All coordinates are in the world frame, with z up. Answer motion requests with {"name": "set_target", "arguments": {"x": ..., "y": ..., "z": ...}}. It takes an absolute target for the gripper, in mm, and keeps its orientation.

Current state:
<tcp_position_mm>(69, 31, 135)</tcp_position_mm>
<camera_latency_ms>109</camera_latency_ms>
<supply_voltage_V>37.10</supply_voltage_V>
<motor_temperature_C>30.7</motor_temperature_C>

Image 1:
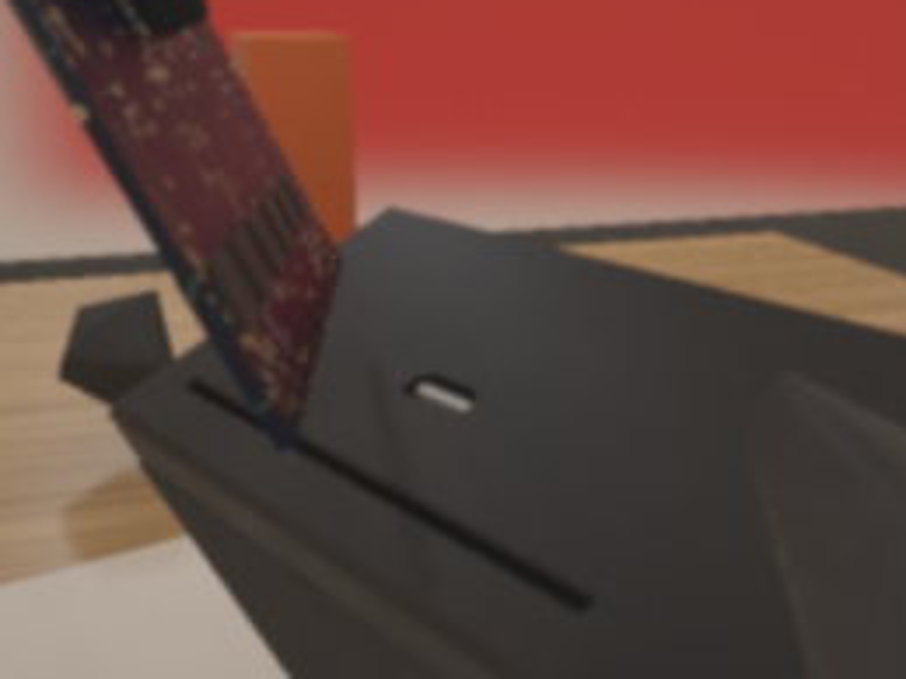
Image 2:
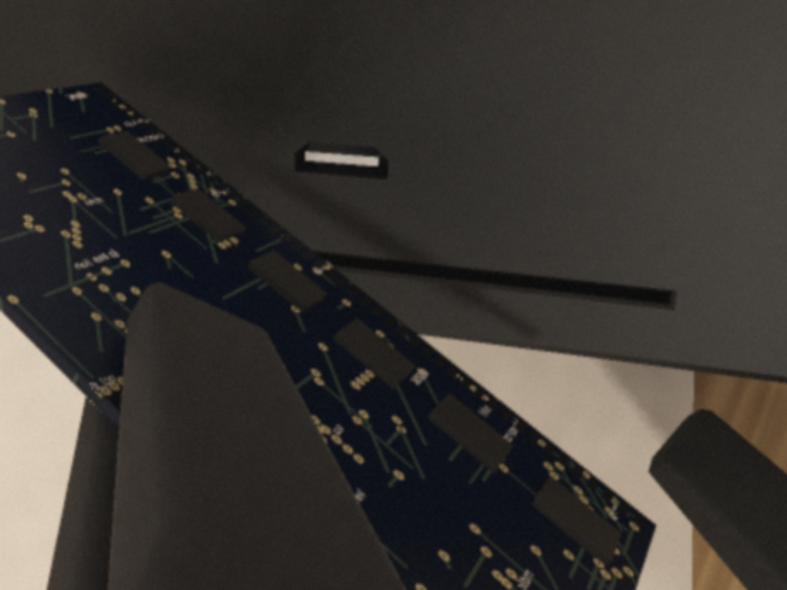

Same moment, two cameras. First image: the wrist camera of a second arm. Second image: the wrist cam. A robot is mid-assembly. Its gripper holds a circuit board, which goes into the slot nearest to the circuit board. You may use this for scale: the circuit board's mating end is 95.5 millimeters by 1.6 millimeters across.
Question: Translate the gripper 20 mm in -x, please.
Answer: {"name": "set_target", "arguments": {"x": 49, "y": 31, "z": 135}}

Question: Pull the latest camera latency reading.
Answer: 109 ms
